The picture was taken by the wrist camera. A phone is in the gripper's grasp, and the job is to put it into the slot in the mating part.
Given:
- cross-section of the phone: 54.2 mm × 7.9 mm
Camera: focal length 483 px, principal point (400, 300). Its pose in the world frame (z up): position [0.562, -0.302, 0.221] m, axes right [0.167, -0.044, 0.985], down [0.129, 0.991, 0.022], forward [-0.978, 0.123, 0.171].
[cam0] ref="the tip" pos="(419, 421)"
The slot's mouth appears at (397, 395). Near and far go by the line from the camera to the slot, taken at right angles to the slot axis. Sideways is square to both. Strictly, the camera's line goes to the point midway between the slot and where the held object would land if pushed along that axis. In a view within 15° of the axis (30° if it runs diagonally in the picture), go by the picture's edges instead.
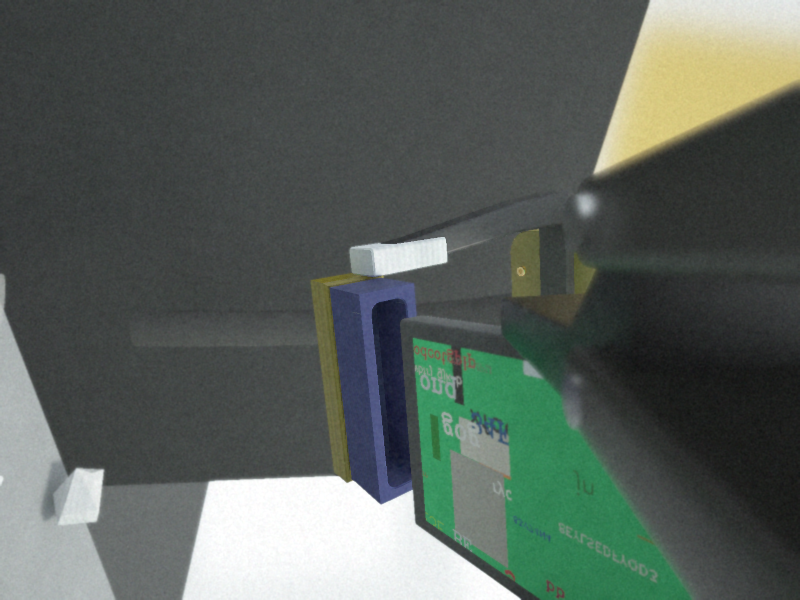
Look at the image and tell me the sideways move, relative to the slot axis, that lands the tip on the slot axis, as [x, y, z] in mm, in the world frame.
[-2.6, 0.1, 5.8]
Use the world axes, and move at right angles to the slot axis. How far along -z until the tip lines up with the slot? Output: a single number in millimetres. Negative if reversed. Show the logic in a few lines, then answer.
Move toward the bottom of the picture ≈ -3.2 mm, along [0.22, 0.86, -0.47]
Move to the far side ≈ 5.5 mm, along [-0.36, 0.52, 0.78]
z: -3.2 × -0.47 + 5.5 × 0.78 = 5.8 mm
Answer: -5.8
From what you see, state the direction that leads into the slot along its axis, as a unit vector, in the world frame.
[-0.91, 0.00, -0.42]
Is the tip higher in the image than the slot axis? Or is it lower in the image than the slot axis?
lower
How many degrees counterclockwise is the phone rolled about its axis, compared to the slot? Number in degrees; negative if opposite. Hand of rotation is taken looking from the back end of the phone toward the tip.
-3
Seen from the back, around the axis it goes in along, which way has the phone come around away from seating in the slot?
Clockwise
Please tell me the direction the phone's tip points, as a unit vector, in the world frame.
[-0.90, 0.07, -0.44]
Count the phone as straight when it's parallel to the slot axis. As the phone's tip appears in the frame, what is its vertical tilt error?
Tip tilted down
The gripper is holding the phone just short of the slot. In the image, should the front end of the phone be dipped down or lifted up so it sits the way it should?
up
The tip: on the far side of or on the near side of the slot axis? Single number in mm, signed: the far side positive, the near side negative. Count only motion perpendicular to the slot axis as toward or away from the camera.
-5.5
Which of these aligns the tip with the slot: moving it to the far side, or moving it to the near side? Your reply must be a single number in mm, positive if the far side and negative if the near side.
5.5
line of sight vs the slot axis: 39 degrees
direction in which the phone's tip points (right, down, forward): [-0.58, -0.06, 0.81]
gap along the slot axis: 19.8 mm
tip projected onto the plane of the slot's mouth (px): (379, 398)
